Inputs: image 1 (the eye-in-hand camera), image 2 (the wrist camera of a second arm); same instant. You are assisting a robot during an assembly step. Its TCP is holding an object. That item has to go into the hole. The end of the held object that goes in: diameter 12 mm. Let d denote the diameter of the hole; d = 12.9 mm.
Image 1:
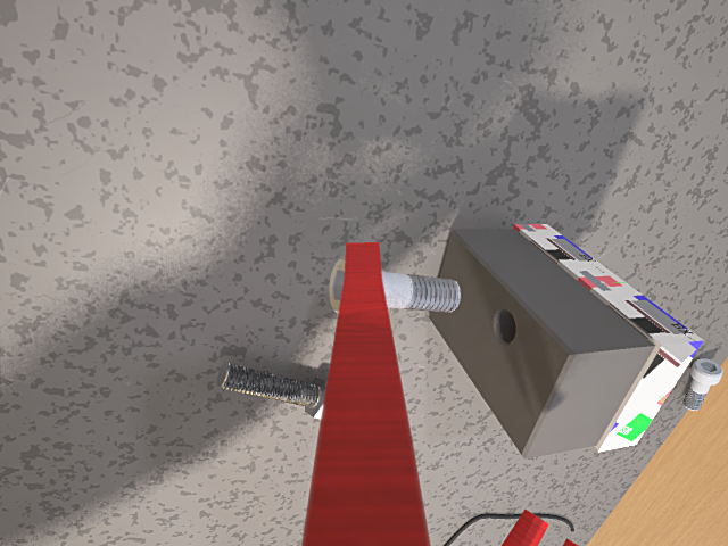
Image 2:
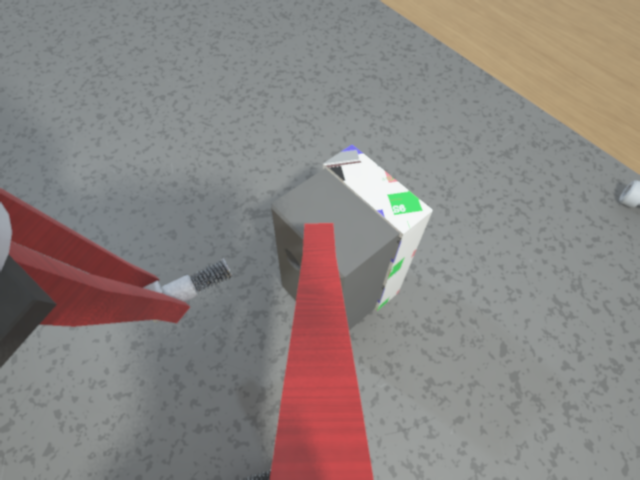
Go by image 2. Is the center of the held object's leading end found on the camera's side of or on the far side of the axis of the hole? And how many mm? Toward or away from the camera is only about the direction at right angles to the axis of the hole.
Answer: Far side, 6.5 mm
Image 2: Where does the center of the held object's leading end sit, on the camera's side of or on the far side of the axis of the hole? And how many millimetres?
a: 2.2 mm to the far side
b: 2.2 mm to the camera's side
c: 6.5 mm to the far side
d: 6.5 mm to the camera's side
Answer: c
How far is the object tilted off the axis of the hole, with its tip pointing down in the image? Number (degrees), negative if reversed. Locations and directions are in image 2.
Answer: 9
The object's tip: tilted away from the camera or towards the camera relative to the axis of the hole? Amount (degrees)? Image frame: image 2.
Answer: Towards, 3°
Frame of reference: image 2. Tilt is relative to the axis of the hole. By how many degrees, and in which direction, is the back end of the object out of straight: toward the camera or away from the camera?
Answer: 3°, away from the camera
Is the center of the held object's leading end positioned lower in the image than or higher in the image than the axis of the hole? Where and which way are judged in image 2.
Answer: Higher
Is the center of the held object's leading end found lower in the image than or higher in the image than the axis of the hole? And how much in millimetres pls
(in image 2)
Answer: Higher, 15.7 mm
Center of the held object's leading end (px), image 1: (451, 295)
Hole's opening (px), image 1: (504, 326)
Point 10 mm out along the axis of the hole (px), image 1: (482, 328)
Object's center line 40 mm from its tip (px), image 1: (347, 285)
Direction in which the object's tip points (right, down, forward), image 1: [0.90, 0.10, 0.43]
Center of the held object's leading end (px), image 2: (227, 268)
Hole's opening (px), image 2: (291, 259)
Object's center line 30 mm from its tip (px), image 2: (172, 294)
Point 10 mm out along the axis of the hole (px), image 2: (276, 270)
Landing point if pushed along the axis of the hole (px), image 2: (271, 237)
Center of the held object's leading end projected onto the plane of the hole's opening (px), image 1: (519, 292)
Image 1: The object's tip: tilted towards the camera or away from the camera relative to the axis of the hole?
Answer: Away
